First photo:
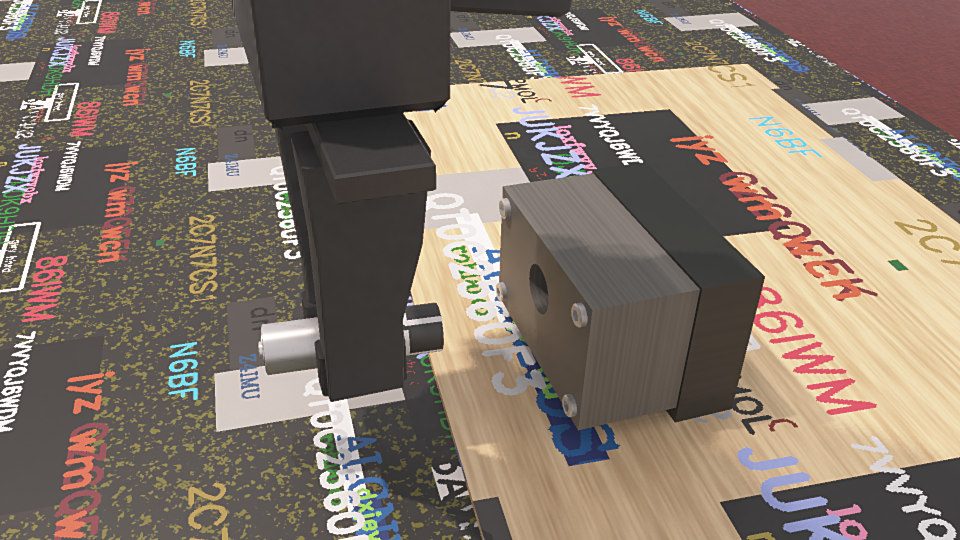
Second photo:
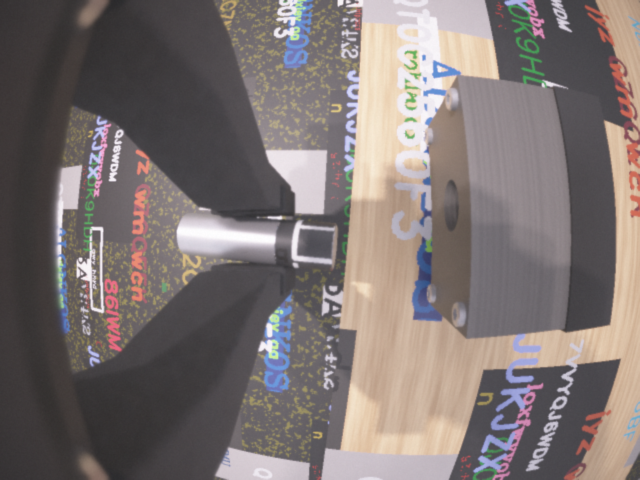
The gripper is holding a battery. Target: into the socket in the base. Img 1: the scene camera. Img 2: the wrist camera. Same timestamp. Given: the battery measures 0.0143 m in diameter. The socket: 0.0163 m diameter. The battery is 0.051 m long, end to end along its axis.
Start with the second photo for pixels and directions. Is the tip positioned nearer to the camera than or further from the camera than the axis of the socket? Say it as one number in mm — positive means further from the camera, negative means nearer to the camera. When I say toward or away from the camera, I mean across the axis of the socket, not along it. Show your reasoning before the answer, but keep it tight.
The second photo: tip at [334, 247], socket at [450, 205]
The first photo: tip at [439, 326], socket at [538, 289]
Let g be the gap along the axis, d the offset away from the second photo's camera, and s the offset downward in the second photo
s ≈ 12.7 mm
In the second photo it looks 33.4 mm out along the axis: 0.96 g + 0.29 d - 0.02 s = 33.4
In the first photo it looks 5.6 mm across the axis (down is positive): 0.76 d + 0.65 s = 5.6
Solving: g = 36.1 mm, d = -3.5 mm
Answer: -3.5
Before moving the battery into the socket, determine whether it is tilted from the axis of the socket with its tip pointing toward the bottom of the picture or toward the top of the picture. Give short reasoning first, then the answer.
Tip at [334, 247]
50 mm back along its center line: [187, 233]
If it were straight, that would be at [187, 246]
The difference has a component of 12.5 px toward the top of the picture
At about 2.94 px/mm, that's 12.5 / 2.94 = 4.3 mm
Its tail end leans asin(4.3 / 50) = 5° that way, so its tip points toward the bottom of the picture
Answer: Down
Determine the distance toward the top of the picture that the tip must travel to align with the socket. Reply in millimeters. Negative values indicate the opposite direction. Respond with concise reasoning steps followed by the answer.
Tip at [334, 247], socket at [450, 205]
Gap along the axis ≈ 36.3 mm
Pushed straight in, it lands at [454, 247]
Its miss has a component of 41.5 px toward the bottom of the picture
Scale that way ≈ 3.27 px/mm
Offset = 41.5 / 3.27 = 12.7 mm
Answer: 12.7
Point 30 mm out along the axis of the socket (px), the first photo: [447, 305]
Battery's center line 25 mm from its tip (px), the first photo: [353, 337]
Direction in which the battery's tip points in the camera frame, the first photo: [0.97, -0.12, 0.21]
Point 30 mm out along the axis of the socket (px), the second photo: [355, 205]
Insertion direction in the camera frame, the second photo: [0.99, 0.00, -0.13]
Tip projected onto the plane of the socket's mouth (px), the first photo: [554, 304]
